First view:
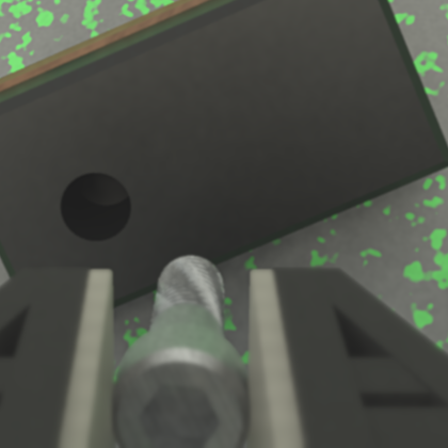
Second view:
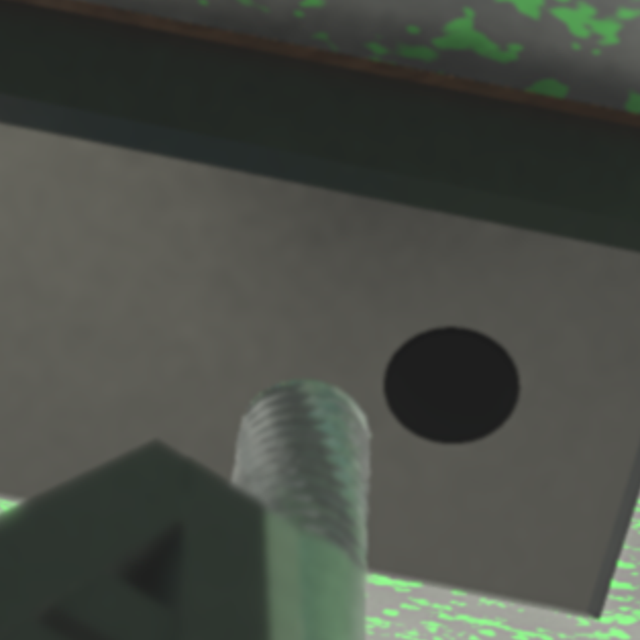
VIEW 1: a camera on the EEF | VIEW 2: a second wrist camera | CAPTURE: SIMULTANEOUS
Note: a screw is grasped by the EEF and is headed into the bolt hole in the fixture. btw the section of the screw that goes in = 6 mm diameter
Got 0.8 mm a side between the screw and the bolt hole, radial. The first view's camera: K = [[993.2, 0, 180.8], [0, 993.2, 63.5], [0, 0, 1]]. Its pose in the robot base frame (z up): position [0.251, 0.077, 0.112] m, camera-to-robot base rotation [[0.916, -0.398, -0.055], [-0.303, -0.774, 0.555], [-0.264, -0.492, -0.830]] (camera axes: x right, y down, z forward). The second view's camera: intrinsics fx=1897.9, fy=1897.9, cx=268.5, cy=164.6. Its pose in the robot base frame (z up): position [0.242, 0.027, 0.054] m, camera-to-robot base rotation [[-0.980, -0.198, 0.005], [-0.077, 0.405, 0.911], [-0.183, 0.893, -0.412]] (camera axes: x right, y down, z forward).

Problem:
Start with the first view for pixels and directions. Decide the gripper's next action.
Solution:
Tilt the screw's back end 2 degrees right, pivoting on its tip. Shift the screw 10.2 mm left and 1.0 mm towards the camera. Then push it straight in.
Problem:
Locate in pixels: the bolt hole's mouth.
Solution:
[95, 207]
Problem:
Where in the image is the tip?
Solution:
[191, 286]
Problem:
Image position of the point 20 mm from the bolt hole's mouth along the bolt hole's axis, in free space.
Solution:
[76, 271]
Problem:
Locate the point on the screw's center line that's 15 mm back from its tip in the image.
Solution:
[185, 357]
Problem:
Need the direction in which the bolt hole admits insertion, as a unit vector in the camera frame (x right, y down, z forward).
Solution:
[0.00, -0.14, 0.99]
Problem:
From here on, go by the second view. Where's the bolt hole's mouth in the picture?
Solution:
[451, 386]
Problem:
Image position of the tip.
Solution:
[304, 431]
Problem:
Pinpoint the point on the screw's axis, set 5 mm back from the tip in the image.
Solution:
[300, 496]
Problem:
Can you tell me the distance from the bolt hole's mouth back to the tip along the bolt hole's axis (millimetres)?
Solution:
17.3
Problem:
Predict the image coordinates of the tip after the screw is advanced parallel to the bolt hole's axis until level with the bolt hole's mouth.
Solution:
[327, 260]
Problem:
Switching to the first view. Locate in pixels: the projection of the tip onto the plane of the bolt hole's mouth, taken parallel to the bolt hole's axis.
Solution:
[189, 228]
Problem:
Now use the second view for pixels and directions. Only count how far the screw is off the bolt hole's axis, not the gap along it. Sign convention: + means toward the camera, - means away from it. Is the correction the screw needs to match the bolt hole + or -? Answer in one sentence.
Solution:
The correction is -.
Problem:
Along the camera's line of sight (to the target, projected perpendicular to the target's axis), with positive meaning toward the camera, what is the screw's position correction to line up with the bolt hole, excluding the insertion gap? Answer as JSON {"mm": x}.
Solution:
{"mm": -7.3}
